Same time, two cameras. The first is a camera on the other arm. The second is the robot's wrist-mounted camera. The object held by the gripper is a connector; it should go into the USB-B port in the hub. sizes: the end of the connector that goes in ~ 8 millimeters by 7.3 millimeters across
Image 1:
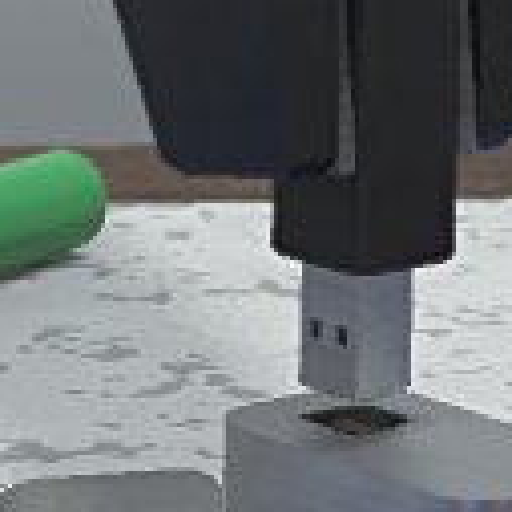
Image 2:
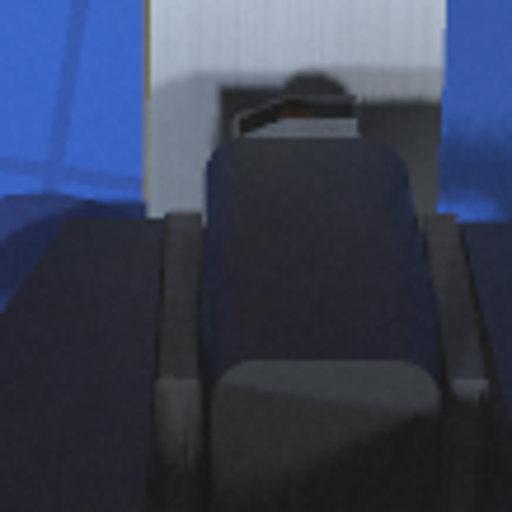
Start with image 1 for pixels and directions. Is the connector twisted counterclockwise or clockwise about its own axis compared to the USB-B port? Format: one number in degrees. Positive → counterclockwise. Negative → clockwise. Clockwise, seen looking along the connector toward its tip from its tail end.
0
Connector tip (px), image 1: [359, 388]
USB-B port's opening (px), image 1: [358, 419]
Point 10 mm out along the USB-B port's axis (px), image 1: [361, 310]
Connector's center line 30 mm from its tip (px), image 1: [367, 57]
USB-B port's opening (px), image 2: [296, 160]
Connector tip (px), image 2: [297, 175]
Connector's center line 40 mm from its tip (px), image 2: [323, 469]
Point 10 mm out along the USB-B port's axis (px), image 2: [300, 216]
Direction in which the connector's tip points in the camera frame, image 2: [-0.04, -0.29, 0.96]
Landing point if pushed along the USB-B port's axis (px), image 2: [296, 160]
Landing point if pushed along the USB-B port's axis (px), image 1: [358, 419]
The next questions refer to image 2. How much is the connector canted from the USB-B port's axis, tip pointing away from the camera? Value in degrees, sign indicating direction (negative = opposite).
0
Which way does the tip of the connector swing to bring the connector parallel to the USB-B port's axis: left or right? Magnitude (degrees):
0°
